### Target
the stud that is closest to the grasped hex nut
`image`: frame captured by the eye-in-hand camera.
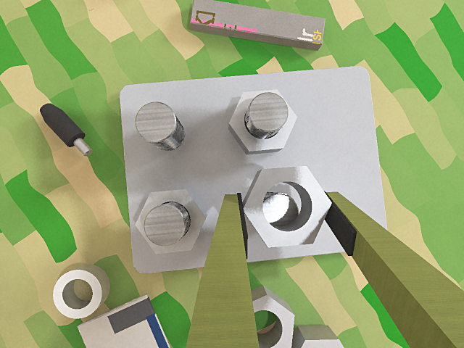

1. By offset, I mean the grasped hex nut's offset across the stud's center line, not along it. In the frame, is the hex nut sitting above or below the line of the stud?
Above

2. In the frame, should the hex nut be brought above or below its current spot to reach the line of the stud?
Below
